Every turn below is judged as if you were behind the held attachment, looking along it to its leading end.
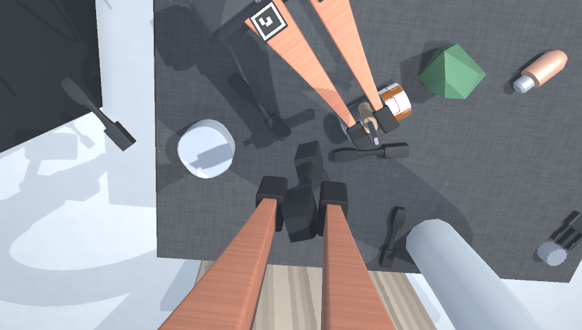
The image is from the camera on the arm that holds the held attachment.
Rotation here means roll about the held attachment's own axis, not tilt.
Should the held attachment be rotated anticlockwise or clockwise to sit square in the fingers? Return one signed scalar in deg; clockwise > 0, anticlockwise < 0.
+19

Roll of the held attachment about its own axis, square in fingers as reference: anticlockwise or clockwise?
Anticlockwise
